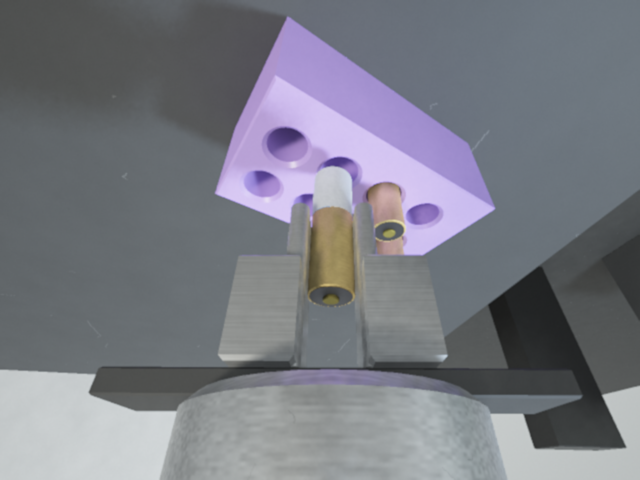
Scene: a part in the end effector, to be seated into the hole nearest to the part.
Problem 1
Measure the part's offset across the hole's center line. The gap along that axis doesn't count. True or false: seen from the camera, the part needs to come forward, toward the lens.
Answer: False
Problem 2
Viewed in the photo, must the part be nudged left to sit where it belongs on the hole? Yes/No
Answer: No
